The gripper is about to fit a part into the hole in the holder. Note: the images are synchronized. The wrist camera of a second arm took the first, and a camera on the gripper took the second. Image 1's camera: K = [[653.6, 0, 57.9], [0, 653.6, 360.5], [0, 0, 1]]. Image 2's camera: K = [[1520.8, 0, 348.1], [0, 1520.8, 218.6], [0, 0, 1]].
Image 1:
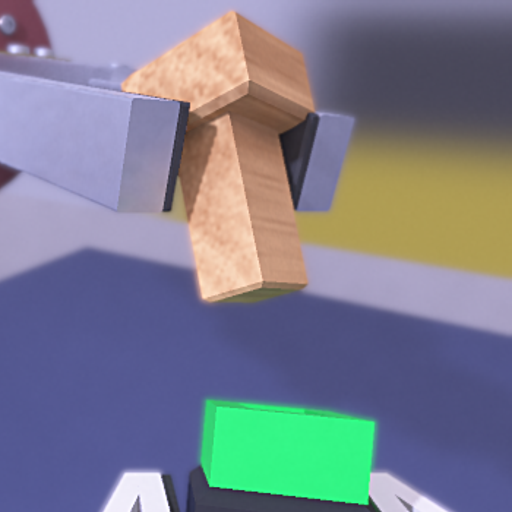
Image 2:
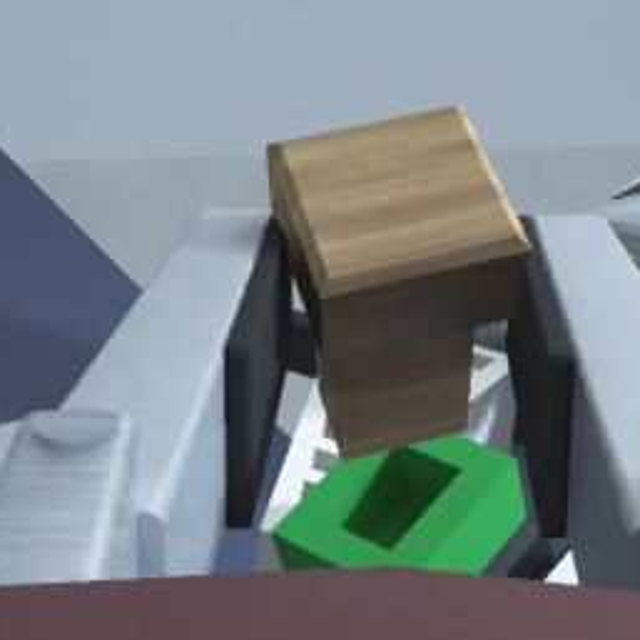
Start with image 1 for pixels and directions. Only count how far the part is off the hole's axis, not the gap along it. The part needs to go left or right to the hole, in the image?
Right
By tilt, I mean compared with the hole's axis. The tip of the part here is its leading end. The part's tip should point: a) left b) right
a
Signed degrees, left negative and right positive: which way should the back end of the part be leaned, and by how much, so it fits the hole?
+15.6°
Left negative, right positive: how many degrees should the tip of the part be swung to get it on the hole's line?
-15.6°
